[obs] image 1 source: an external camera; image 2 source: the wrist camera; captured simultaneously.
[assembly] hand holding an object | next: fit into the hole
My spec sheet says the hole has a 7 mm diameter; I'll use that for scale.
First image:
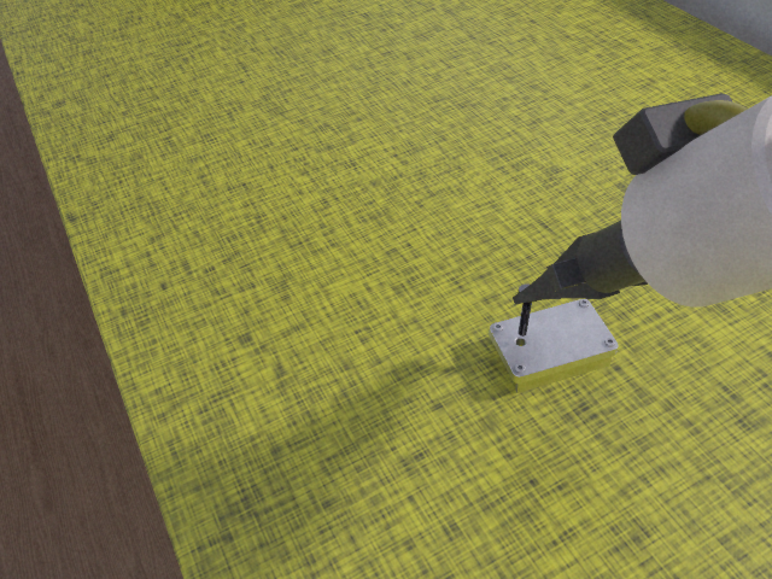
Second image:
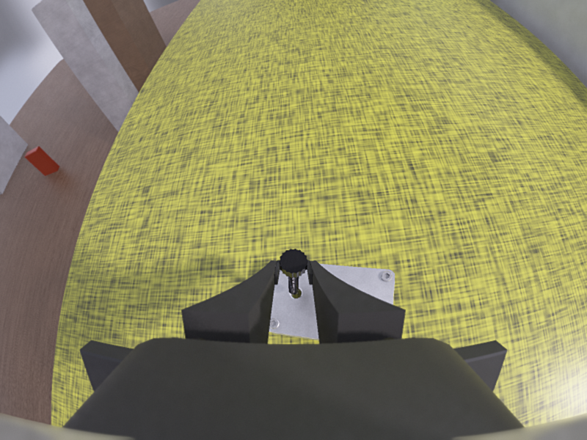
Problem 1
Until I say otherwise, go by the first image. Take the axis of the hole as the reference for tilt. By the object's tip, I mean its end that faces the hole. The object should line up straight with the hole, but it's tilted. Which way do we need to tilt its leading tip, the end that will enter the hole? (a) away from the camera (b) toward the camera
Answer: a
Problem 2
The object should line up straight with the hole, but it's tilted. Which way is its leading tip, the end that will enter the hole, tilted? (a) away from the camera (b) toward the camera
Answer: b
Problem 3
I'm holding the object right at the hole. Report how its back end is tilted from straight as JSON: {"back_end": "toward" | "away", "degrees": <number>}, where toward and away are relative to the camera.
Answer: {"back_end": "away", "degrees": 13.0}
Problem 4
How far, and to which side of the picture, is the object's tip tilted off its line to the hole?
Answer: 2.6° to the left
